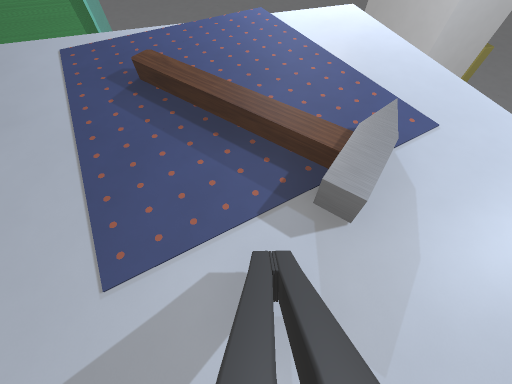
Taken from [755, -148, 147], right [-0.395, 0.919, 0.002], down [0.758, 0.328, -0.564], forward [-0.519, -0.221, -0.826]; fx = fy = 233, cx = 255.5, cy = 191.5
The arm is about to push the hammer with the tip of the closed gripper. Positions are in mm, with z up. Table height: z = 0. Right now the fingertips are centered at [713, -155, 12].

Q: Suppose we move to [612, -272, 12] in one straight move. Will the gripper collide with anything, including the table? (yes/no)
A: no
